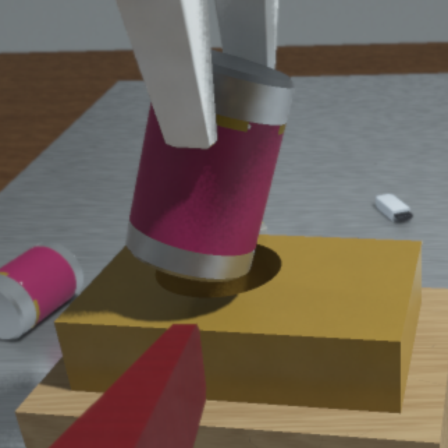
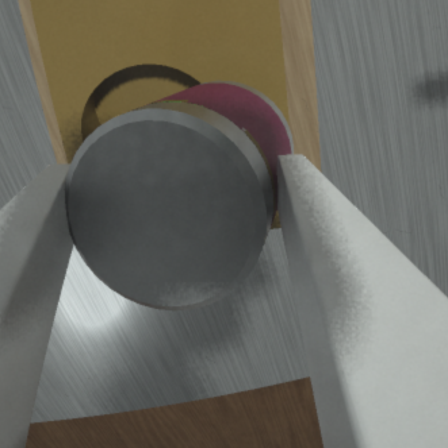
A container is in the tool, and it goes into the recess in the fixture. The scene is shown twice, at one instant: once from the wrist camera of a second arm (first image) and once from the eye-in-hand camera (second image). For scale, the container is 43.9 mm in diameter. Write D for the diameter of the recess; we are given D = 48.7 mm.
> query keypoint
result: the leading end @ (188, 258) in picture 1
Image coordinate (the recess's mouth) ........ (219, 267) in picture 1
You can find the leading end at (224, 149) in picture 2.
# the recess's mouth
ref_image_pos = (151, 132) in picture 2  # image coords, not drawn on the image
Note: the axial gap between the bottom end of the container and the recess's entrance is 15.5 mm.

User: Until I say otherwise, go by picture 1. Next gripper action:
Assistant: Tilt the container's rear end 19° left and 5° to the near side, pivoting on its leading end. Shift the container 10.7 mm right and 21.6 mm to the far side. Then push it straight in.
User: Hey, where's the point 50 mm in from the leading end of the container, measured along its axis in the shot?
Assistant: (218, 119)
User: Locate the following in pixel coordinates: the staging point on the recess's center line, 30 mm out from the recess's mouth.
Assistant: (209, 194)
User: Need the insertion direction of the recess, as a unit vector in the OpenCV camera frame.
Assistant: [0.03, 0.86, 0.52]
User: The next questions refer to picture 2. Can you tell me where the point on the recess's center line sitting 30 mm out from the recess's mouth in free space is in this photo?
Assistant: (143, 175)
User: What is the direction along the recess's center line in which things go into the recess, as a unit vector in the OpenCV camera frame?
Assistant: [-0.09, -0.41, 0.91]
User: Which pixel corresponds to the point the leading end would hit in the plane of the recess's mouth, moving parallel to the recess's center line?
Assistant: (222, 129)
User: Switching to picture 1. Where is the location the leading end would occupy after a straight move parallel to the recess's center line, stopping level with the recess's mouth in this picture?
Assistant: (193, 296)
